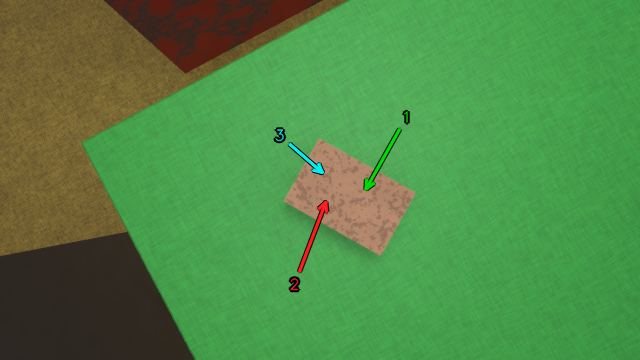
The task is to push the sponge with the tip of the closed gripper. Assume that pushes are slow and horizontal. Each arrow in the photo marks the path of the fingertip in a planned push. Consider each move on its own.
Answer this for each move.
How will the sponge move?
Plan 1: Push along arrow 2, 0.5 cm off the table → It slides, and turns clockwise by about 20° (seen from above).
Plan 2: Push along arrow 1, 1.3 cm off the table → It slides, and turns clockwise by about 15° (seen from above).
